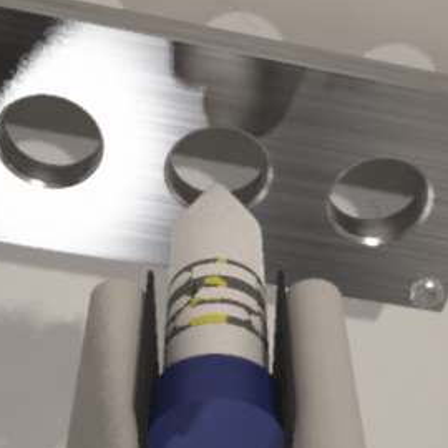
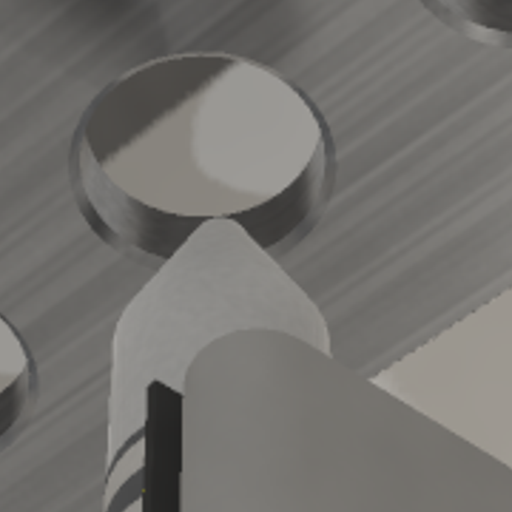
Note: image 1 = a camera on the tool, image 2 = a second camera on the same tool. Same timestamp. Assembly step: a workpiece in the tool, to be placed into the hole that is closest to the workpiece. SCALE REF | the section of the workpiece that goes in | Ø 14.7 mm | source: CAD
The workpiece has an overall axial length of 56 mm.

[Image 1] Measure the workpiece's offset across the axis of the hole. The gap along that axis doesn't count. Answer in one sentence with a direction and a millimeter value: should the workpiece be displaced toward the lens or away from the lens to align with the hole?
It should be displaced 1.4 mm away from the lens.
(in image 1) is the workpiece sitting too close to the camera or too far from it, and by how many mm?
too close to the camera, 1.4 mm
